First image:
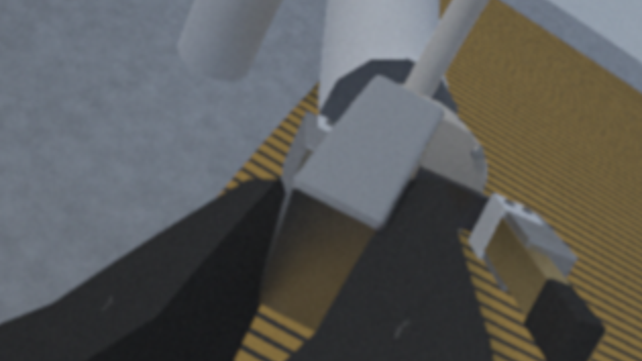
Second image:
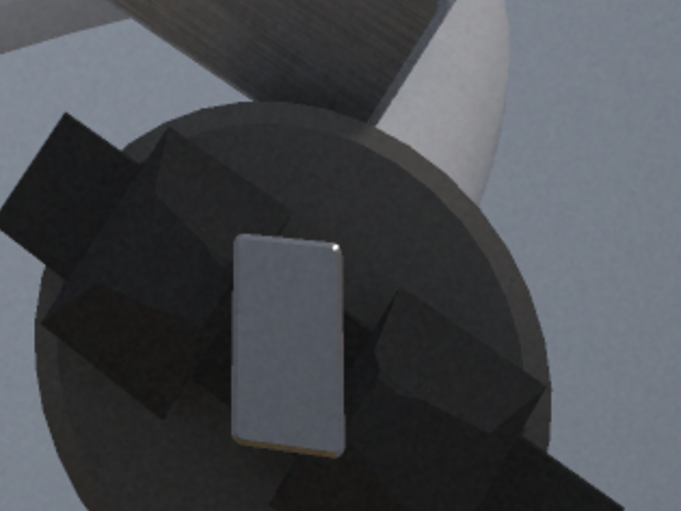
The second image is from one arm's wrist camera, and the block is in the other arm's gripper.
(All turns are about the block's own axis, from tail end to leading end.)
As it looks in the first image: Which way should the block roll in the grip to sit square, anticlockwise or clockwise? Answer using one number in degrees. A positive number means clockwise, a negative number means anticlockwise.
-31
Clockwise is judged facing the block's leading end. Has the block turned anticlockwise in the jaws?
Yes
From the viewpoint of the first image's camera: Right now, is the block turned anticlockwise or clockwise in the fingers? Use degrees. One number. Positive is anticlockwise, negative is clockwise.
-31
